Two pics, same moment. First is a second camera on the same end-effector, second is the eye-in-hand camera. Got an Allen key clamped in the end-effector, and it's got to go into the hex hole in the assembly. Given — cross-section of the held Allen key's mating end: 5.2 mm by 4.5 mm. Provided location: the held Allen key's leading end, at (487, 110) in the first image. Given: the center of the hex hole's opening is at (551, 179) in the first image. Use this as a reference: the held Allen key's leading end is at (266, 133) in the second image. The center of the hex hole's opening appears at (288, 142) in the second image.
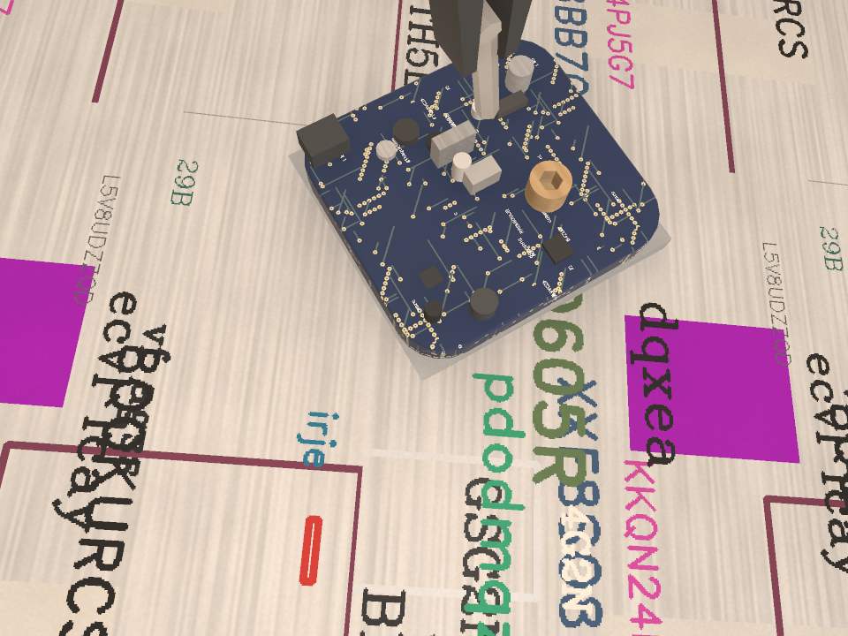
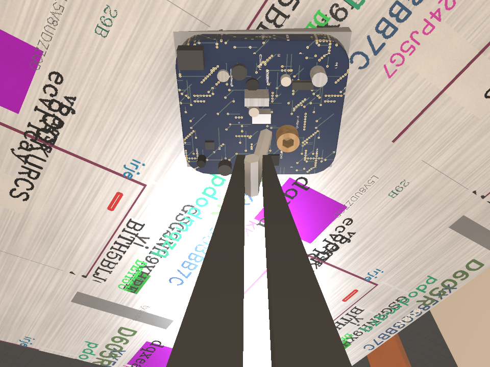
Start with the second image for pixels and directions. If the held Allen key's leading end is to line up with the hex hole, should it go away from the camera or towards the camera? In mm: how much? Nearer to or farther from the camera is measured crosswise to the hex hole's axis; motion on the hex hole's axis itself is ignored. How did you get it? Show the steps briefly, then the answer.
The second image: tip at (266, 133), hex hole at (288, 142)
The first image: tip at (487, 110), hex hole at (551, 179)
Let g be the gap along the axis, d the offset away from the second image's camera, and s the offset to the right in the second image
s ≈ -8.7 mm
In the second image it looks -4.9 mm out along the axis: 0.54 g + 0.84 d + 0.03 s = -4.9
In the first image it looks 8.8 mm out along the axis: 0.5 g - 0.41 d + 0.76 s = 8.8
Solving: g = 17.2 mm, d = -16.6 mm
So: 16.6 mm away
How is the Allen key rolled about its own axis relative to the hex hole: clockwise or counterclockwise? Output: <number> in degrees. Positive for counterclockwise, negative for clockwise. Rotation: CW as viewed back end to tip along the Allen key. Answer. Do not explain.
+1
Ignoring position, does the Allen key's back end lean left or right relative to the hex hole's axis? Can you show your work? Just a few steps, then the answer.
Tip at (266, 133)
30 mm back along its center line: (253, 180)
If it were straight, that would be at (269, 179)
The difference has a component of 16.0 px left
At about 2.92 px/mm, that's 16.0 / 2.92 = 5.5 mm
Its back end leans asin(5.5 / 30) = 11° that way, so its tip points right
So: left
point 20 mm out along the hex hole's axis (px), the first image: (569, 134)
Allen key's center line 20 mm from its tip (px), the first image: (484, 61)
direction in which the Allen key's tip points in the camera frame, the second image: [0.18, -0.62, 0.77]
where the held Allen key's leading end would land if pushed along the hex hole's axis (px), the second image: (264, 113)
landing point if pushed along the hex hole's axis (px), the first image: (479, 150)
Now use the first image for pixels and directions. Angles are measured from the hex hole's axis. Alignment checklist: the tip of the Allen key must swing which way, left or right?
left
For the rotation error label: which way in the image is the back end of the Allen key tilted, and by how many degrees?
Left, 6°
